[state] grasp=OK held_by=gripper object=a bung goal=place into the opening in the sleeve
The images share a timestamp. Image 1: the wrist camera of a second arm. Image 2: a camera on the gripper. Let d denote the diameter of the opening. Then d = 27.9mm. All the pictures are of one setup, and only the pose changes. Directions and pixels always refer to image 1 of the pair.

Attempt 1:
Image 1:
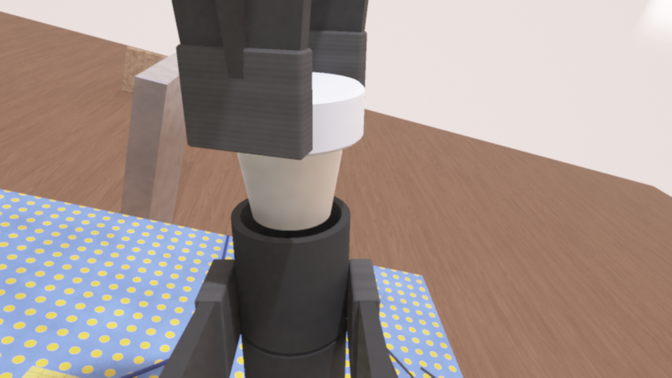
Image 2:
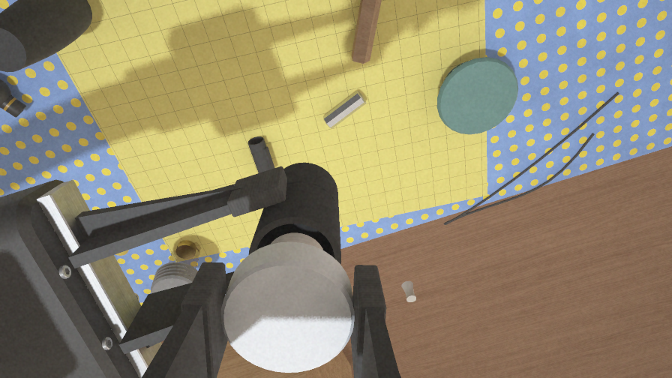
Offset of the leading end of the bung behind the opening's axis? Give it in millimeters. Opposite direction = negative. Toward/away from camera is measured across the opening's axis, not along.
0.0

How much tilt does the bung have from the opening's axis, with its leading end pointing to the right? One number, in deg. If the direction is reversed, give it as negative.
0

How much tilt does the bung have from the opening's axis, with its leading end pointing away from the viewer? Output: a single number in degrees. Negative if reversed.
-1

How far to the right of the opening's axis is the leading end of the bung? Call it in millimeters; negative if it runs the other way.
0.2

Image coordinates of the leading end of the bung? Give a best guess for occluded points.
x=291, y=211

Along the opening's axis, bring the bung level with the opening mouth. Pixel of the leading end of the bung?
x=291, y=212

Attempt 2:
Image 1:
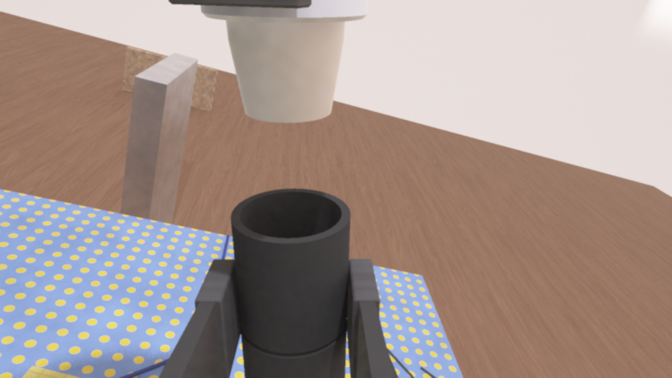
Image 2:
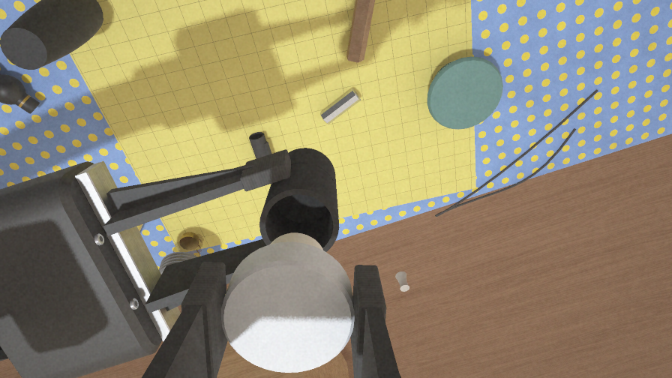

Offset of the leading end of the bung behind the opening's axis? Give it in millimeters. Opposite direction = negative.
0.0

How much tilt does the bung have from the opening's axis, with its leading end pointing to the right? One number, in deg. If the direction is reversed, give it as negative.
0

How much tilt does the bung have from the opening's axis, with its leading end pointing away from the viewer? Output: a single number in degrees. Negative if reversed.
0

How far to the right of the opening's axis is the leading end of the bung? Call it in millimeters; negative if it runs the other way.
0.0

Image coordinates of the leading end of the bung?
x=288, y=111

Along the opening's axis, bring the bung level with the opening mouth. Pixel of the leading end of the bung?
x=291, y=212

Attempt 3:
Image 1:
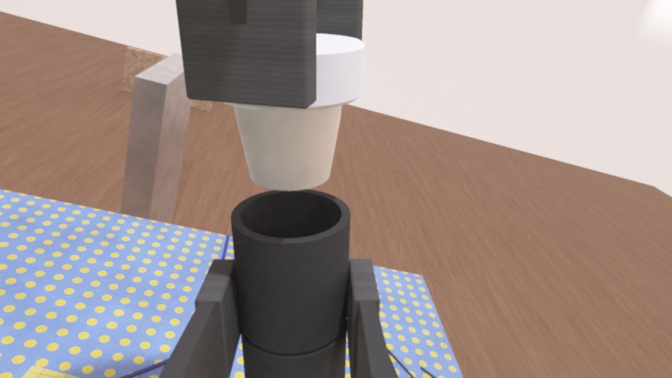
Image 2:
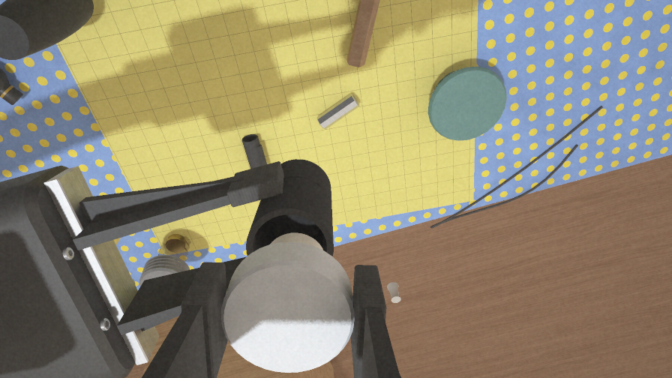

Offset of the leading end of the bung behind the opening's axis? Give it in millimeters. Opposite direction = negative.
2.8

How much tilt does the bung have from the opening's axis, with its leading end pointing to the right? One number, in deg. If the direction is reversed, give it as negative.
0

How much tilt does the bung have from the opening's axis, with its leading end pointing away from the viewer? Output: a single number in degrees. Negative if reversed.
0

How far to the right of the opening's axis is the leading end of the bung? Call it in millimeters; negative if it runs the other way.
0.0

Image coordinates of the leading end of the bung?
x=290, y=174

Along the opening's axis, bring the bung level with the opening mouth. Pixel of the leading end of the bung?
x=291, y=208

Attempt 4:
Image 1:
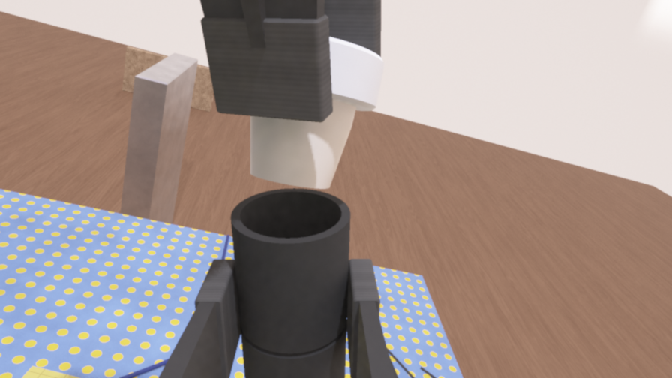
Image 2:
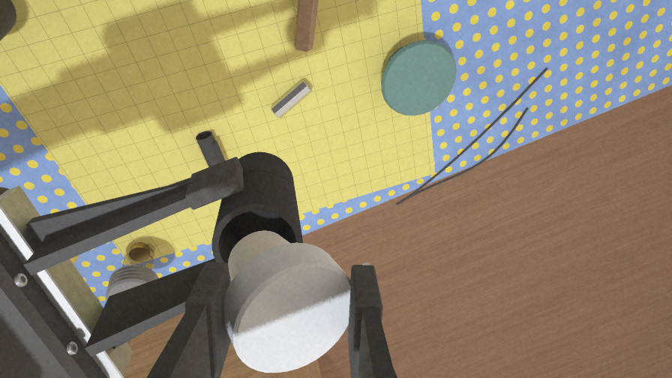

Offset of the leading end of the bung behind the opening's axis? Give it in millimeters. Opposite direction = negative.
0.4

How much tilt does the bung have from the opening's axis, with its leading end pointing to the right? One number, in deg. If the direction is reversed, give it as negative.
-12

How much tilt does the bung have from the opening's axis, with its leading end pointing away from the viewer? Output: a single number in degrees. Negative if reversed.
-17

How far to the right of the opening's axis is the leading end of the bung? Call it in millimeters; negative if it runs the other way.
0.0

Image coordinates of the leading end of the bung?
x=290, y=180

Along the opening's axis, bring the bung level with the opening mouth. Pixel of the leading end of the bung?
x=291, y=211
